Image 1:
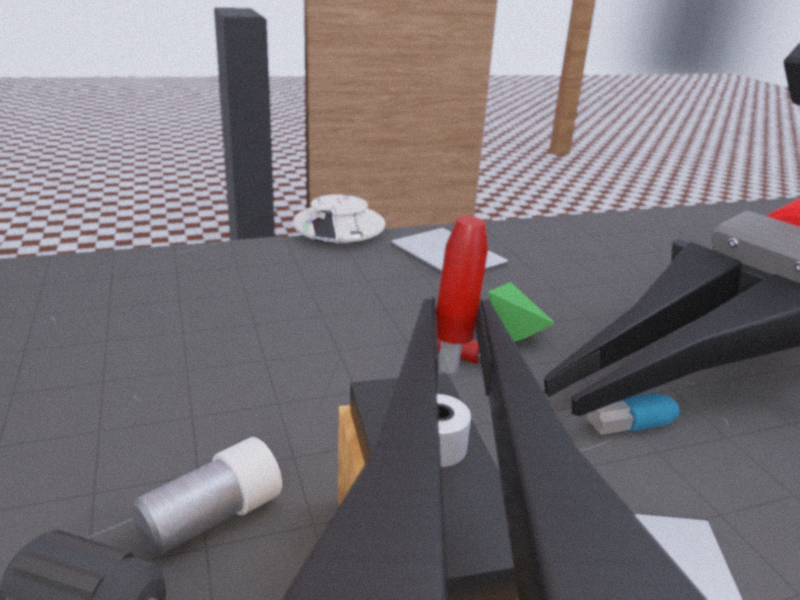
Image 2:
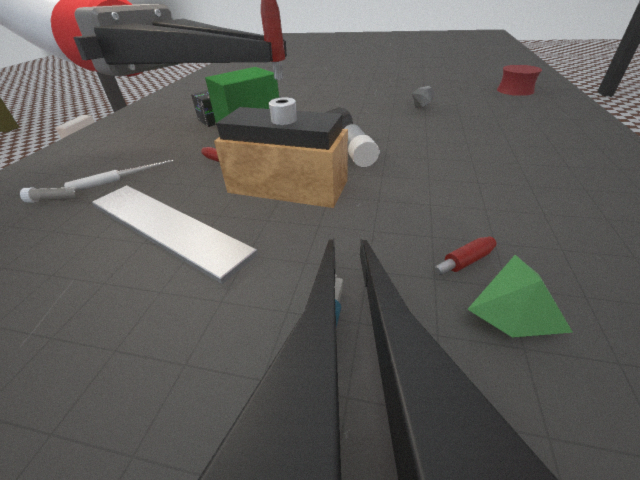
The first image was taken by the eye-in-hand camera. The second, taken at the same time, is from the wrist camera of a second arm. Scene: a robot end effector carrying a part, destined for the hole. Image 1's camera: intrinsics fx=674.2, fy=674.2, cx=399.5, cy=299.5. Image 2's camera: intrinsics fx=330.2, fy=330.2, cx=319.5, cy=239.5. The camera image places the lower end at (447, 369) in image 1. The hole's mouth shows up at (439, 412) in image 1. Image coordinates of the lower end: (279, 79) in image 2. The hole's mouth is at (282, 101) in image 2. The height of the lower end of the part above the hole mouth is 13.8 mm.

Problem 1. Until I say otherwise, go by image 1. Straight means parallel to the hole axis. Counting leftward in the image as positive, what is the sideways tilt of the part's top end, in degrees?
-3°
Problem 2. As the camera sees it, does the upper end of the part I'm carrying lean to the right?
Yes
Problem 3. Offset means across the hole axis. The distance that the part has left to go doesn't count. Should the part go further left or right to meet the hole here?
left
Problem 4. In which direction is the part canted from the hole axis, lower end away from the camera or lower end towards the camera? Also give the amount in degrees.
Towards, 1°
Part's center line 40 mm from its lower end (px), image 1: (469, 229)
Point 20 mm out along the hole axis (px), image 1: (445, 350)
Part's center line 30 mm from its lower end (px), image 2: (271, 21)
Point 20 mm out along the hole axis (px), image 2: (278, 67)
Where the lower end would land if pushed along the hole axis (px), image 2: (281, 102)
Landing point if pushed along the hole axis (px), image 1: (443, 411)
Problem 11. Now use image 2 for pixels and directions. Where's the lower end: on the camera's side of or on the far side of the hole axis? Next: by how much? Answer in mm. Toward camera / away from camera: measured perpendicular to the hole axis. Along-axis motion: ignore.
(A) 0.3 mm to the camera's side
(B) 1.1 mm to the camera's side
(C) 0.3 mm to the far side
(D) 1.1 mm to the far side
B
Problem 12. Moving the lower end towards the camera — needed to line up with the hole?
No
